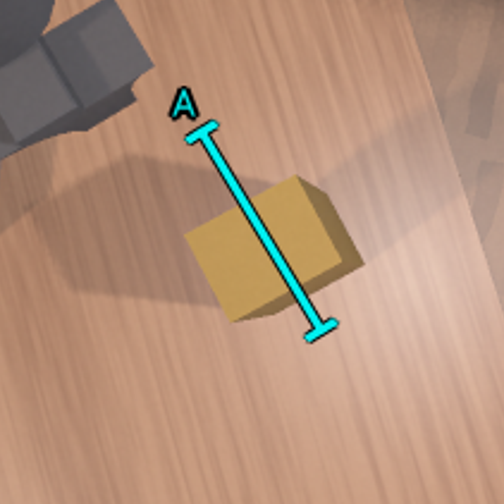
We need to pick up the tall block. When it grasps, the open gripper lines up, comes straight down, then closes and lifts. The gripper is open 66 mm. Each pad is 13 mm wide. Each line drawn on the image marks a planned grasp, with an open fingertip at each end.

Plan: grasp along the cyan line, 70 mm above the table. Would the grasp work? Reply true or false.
true
